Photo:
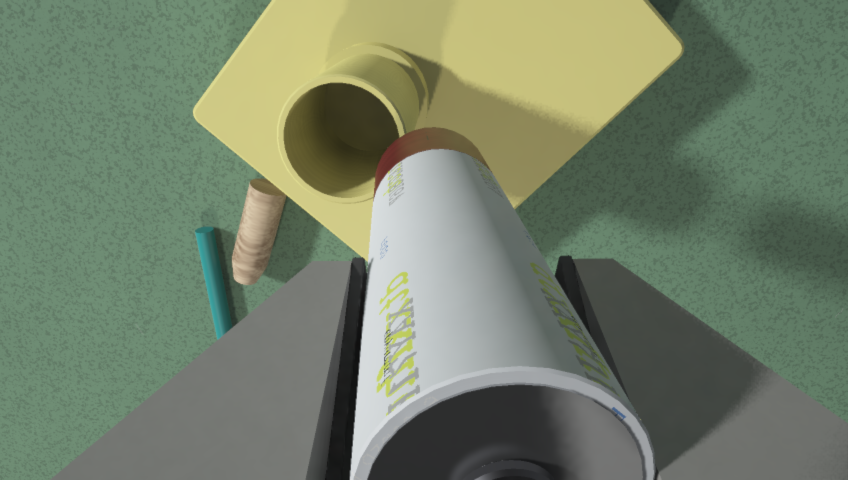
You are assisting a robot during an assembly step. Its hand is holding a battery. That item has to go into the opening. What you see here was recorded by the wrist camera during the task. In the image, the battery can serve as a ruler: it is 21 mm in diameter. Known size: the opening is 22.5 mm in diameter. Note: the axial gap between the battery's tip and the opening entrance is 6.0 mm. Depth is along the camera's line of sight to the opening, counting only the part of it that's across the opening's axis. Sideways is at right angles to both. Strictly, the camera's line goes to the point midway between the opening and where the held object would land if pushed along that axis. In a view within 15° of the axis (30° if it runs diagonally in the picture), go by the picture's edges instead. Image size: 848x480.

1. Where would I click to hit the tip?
(431, 183)

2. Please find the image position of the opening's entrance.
(341, 142)

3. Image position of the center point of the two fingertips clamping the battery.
(460, 283)

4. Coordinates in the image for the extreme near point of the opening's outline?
(361, 87)

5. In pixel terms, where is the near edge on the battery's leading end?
(454, 131)

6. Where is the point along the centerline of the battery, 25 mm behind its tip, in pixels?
(444, 236)

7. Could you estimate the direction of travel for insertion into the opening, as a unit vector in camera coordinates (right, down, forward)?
[0.05, -0.41, 0.91]

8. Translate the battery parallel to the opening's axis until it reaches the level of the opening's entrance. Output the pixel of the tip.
(433, 173)

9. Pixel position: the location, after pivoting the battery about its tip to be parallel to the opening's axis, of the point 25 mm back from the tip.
(424, 239)

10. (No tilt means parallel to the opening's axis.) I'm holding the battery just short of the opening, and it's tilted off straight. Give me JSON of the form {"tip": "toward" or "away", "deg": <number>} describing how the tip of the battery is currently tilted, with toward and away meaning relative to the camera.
{"tip": "away", "deg": 3}

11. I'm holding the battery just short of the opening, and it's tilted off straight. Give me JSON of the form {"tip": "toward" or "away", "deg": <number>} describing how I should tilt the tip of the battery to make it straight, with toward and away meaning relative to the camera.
{"tip": "toward", "deg": 3}

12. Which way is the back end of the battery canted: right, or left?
It's canted right.

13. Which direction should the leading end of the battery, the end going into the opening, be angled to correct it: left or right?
right
